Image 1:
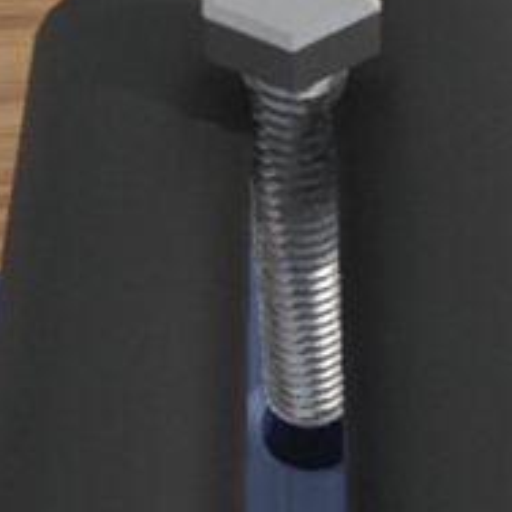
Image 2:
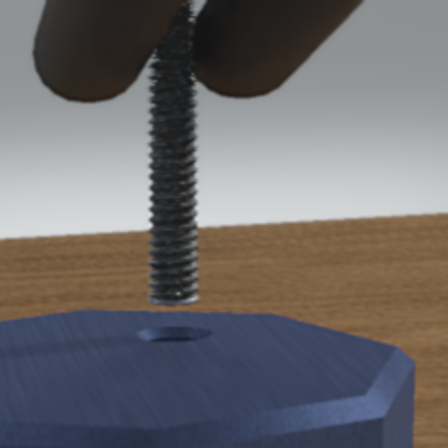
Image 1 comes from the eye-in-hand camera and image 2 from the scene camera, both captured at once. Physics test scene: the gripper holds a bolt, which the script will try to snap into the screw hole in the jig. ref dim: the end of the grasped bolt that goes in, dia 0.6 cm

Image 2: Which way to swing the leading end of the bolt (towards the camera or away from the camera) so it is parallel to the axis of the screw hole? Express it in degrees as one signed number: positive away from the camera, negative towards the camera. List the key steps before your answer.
If it were straight, the bolt would be seen about 79° from end-on
It's seen about 79° from end-on
Its tail end leans 79 - 79 = 0°
So: 0
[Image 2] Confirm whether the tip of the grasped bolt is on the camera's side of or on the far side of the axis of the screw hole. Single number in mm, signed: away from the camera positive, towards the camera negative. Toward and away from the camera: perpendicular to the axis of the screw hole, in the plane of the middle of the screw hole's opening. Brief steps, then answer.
Image 2: leading end at (173, 301), screw hole at (173, 334)
Image 1: leading end at (309, 390), screw hole at (311, 418)
Let g be the gap along the axis, d the offset away from image 2's camera, and s the offset to the right in image 2
s ≈ 0.0 mm
In image 2 it looks 3.8 mm out along the axis: 0.98 g + 0.2 d = 3.8
In image 1 it looks 1.8 mm out along the axis: 0.54 g + 0.83 d - 0.14 s = 1.8
Solving: g = 4.0 mm, d = -0.4 mm
So: -0.4
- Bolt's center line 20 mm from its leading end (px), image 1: (301, 206)
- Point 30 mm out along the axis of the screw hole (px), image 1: (298, 137)
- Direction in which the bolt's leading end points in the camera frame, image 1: [0.03, 0.67, 0.74]
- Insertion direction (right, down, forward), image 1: [0.03, 0.67, 0.74]
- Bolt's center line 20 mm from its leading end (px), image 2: (172, 127)
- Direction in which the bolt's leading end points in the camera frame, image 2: [0.06, 0.96, 0.29]
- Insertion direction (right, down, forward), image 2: [0.06, 0.96, 0.28]
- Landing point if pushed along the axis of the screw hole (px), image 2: (173, 334)
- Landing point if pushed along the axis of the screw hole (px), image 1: (311, 423)
